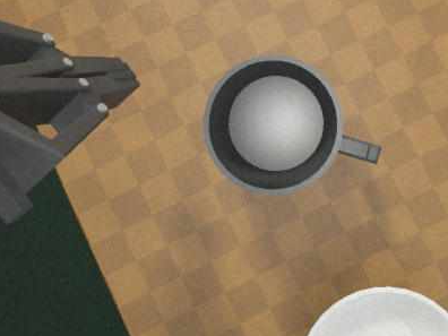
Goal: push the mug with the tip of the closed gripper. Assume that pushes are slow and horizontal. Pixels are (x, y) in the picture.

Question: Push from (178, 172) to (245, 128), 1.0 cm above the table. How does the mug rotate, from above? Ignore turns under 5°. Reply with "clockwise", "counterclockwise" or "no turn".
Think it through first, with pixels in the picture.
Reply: In the picture, it goes mostly right.
The center of mass is at (282, 125).
The push's line passes above the center of mass.
Pushing right, above the center of mass, turns it clockwise.
Answer: clockwise
